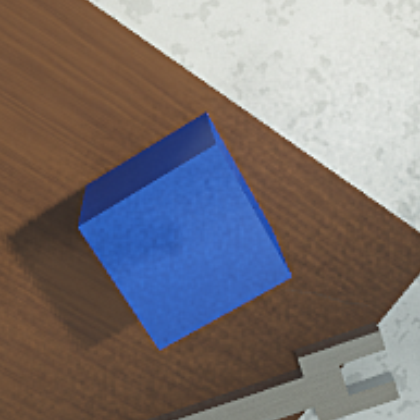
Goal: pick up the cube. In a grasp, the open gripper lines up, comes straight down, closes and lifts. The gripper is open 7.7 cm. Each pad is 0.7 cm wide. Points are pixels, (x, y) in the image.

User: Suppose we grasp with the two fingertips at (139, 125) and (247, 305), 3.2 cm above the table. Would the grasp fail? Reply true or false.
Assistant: false
